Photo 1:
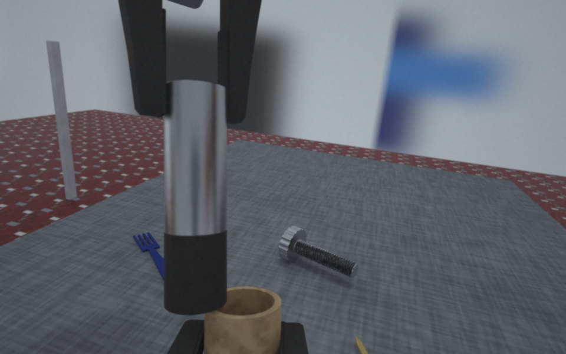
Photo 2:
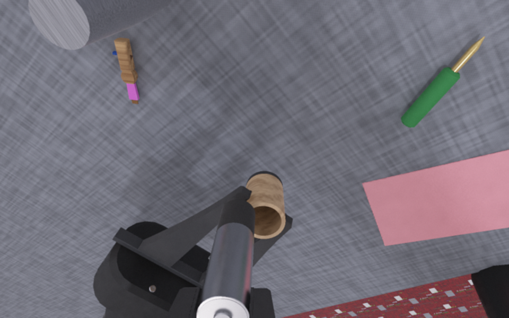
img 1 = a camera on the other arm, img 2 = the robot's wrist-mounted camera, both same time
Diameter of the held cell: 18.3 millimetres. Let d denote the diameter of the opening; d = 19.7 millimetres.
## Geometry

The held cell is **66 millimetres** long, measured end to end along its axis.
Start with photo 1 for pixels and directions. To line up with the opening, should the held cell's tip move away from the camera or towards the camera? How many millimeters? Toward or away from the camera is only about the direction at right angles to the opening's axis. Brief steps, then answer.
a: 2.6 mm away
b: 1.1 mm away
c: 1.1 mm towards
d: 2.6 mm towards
Photo 1: leading end at [196, 303], opening at [243, 300]
Photo 2: leading end at [238, 213], opening at [263, 221]
Let g be the gap along the axis, d the offset away from photo 1's camera, and s the offset to the right in photo 1
s ≈ -14.2 mm
In photo 1 it looks -0.3 mm out along the axis: 0.92 g + 0.39 d + 0.03 s = -0.3
In photo 2 it looks -3.4 mm out along the axis: 0.59 g - 0.74 d + 0.32 s = -3.4
Solving: g = 0.6 mm, d = -1.1 mm
Answer: b

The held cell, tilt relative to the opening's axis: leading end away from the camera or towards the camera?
Towards
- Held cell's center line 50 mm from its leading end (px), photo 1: [195, 137]
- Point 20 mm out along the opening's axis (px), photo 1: [243, 237]
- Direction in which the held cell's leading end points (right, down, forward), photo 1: [0.00, 1.00, 0.01]
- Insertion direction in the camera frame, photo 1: [-0.02, 1.00, 0.06]
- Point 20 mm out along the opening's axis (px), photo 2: [262, 246]
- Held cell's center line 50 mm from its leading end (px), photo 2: [227, 284]
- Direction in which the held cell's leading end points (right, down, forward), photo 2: [0.03, -0.37, 0.93]
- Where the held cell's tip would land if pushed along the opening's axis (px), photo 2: [238, 213]
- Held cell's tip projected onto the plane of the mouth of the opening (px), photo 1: [196, 305]

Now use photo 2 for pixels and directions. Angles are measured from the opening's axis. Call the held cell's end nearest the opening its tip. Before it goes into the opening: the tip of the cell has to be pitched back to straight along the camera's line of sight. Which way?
Toward the lens
